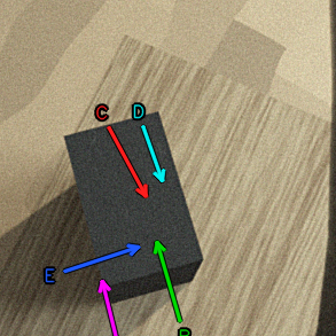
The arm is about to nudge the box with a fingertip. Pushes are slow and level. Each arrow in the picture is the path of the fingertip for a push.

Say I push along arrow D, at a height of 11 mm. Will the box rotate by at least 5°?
Yes.
